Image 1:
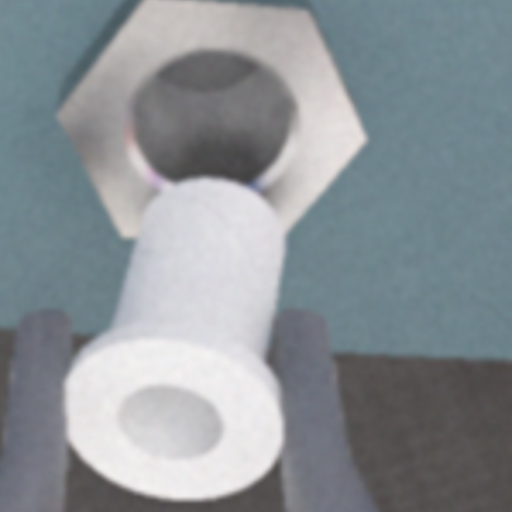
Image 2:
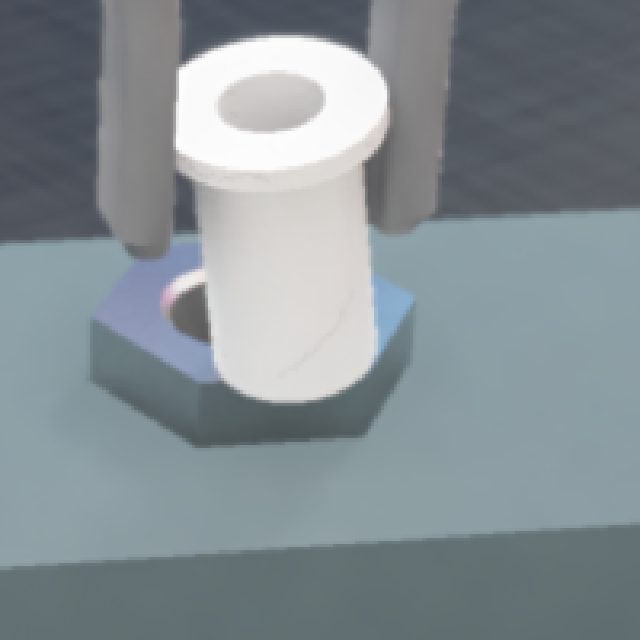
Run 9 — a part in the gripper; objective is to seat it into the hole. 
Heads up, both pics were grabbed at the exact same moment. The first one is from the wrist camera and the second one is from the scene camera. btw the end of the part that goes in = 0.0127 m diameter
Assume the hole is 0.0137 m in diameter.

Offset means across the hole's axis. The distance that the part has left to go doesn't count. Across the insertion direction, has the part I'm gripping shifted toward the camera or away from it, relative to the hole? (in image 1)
It has shifted away from the camera.
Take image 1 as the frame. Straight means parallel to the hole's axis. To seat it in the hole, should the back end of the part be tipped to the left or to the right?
right
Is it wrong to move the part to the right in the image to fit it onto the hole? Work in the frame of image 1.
No
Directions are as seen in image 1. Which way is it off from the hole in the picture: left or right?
Left
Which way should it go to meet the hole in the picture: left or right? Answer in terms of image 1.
Right
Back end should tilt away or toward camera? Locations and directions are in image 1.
toward
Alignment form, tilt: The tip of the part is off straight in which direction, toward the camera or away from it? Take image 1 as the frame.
The tip is off straight by 6° toward the camera.
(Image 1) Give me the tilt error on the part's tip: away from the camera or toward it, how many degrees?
Toward the camera, 6°
